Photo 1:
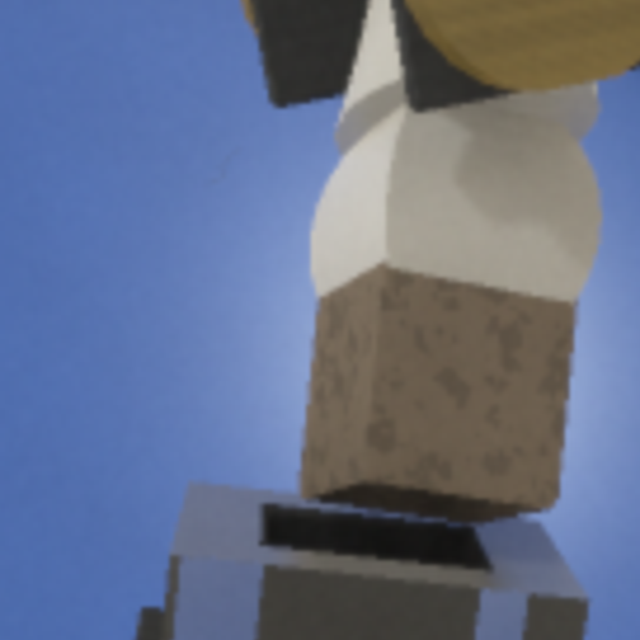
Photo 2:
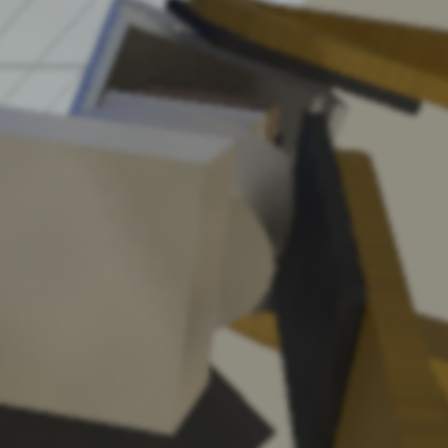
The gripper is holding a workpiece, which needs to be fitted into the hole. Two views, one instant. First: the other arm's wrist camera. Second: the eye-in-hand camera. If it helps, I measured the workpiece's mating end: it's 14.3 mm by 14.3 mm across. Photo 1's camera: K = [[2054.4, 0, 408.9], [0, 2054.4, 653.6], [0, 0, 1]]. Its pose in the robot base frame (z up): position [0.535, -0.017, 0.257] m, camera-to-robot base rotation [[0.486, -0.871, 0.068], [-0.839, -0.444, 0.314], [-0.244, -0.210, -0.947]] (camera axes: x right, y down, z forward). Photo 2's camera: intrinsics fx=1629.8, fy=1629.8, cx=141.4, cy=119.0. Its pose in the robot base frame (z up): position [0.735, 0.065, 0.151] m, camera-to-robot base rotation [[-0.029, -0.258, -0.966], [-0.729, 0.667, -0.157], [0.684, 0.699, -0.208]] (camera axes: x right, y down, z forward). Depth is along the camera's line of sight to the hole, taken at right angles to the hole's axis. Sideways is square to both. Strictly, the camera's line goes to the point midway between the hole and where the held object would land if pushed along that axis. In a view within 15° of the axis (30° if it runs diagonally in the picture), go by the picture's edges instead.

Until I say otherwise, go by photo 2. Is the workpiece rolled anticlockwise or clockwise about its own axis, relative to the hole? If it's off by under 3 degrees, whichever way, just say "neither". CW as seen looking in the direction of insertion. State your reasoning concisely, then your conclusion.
Across its tip, its midline runs from (203, 214) to (217, 96)
Matched to the hole, that would run from (187, 209) to (233, 100)
So it's rolled about 15° anticlockwise
Final answer: anticlockwise
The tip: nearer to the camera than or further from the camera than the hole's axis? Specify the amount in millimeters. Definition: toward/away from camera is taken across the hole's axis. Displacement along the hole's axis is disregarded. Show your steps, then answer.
Photo 2: tip at (210, 155), hole at (194, 175)
Photo 1: tip at (423, 504), hole at (372, 535)
Let g be the gap along the axis, d the offset away from photo 2's camera, and s the offset to the right in photo 2
s ≈ 2.5 mm
In photo 2 it looks -1.4 mm out along the axis: 0.27 g + 0.96 d - 0.02 s = -1.4
In photo 1 it looks 2.6 mm out along the axis: 0.98 g - 0.14 d - 0.13 s = 2.6
Solving: g = 2.7 mm, d = -2.2 mm
Final answer: 2.2 mm nearer
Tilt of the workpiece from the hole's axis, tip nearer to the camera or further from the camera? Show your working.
Tip at (210, 155)
50 mm back along its center line: (106, 229)
If it were straight, that would be at (276, 298)
The difference has a component of 121.8 px nearer to the camera
At about 11.37 px/mm, that's 121.8 / 11.37 = 10.7 mm
Its back end leans asin(10.7 / 50) = 12° that way, so its tip points further from the camera
Final answer: further
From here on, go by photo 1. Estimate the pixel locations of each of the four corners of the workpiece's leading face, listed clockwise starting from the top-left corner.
(303, 499), (365, 480), (550, 509), (474, 525)
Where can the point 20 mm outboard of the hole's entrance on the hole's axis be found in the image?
(407, 251)
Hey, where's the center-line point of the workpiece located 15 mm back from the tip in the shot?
(444, 296)
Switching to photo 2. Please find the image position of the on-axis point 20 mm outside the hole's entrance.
(214, 223)
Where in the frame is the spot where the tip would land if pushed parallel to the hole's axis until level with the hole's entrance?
(207, 149)
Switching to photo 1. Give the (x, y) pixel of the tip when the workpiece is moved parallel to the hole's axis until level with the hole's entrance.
(418, 541)
